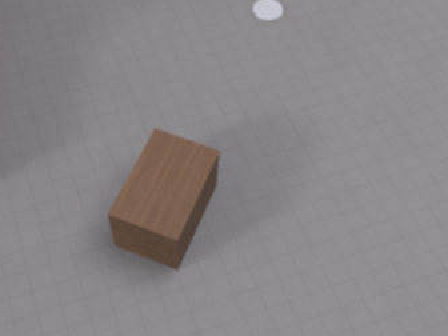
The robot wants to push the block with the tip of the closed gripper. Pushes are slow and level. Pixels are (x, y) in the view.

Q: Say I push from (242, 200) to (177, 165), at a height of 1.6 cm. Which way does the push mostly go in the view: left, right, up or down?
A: left

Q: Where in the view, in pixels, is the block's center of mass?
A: (166, 198)

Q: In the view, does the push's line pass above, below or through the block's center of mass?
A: Above it

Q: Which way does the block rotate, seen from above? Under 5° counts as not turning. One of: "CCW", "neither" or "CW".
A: CCW
